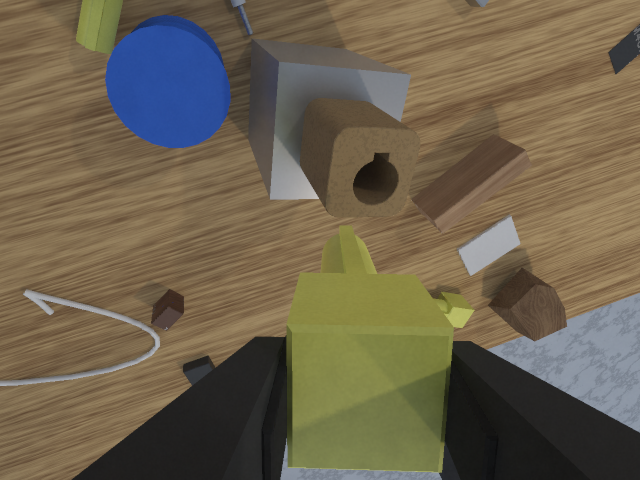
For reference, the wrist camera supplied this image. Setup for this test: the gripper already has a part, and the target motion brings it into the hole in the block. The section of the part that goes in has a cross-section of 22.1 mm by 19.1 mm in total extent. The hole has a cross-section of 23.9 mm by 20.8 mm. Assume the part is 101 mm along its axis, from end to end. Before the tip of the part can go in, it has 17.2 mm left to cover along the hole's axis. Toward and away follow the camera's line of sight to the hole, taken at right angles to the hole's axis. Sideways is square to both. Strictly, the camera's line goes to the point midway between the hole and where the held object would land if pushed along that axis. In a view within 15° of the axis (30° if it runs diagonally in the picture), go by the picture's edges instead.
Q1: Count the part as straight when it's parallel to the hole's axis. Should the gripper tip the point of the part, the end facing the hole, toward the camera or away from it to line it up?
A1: Toward the camera
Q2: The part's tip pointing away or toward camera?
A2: away
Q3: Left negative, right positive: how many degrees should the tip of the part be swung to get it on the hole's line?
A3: -2°
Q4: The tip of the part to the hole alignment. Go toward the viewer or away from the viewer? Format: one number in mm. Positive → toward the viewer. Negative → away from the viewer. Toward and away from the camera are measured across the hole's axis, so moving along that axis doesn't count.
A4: +8.5
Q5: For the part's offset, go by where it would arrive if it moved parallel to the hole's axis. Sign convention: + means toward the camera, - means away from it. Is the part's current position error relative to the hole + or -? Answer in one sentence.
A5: The error is -.
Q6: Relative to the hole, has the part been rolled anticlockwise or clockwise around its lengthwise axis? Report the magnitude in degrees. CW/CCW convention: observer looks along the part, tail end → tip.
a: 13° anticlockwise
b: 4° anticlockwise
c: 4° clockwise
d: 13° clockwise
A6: b
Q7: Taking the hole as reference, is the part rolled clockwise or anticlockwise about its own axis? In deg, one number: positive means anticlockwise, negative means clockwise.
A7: +4
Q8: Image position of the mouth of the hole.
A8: (376, 183)
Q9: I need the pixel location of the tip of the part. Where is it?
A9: (345, 255)
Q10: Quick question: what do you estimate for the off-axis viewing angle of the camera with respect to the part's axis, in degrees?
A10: 14°
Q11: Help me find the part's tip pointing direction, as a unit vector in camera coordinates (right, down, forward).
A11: [0.03, -0.20, 0.98]
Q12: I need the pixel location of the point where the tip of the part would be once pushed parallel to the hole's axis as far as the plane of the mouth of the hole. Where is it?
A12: (333, 234)
